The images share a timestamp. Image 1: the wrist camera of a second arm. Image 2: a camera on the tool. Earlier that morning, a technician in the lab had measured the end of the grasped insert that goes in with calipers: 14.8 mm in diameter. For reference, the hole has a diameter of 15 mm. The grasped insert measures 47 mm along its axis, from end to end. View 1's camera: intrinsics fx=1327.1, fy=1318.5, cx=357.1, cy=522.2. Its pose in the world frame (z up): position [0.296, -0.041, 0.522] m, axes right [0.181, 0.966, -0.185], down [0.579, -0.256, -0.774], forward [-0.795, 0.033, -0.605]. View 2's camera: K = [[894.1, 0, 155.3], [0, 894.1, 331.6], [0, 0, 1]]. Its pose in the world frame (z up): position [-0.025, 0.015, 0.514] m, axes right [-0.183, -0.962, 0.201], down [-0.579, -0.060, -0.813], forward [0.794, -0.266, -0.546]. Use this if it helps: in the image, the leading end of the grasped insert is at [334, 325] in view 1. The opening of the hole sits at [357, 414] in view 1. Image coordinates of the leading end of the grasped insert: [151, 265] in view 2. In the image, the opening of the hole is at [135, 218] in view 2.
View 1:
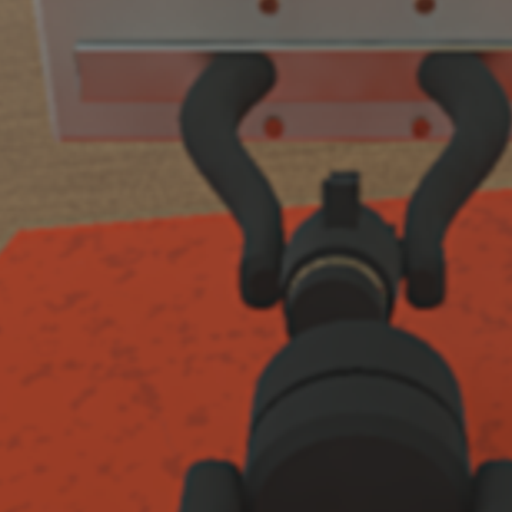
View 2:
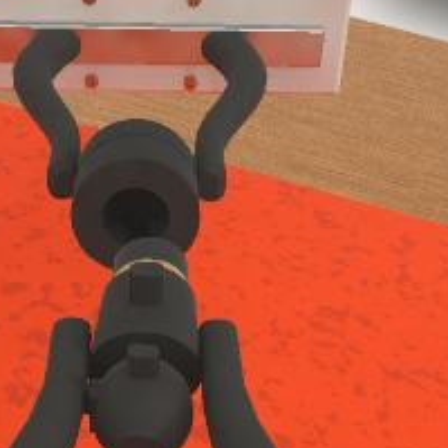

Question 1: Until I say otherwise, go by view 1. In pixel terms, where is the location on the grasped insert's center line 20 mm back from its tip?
[340, 283]
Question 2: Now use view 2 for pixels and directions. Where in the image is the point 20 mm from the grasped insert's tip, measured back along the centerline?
[146, 335]
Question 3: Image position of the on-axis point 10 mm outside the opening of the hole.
[134, 241]
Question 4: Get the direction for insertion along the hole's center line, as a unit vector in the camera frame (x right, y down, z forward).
[0.00, -0.57, 0.82]
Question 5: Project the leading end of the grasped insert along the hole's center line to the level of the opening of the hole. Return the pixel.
[151, 213]
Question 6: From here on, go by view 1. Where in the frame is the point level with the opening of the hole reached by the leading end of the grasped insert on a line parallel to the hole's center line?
[331, 405]
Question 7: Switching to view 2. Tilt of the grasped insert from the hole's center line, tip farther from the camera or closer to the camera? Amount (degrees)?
9° closer
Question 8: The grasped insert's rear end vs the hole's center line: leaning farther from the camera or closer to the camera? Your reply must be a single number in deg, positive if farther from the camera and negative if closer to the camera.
9
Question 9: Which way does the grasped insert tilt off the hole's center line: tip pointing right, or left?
Right
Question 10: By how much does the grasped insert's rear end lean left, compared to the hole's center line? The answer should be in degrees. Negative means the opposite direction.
2
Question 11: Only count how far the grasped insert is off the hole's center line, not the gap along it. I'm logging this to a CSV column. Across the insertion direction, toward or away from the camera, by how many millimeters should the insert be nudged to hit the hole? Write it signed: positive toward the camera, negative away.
-1
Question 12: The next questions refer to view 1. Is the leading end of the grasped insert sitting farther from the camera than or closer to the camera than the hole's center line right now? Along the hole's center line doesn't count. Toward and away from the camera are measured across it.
Closer
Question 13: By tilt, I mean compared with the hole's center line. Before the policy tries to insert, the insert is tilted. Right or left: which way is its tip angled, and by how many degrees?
Left, 2 degrees
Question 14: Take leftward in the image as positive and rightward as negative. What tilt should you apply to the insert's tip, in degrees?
-2°
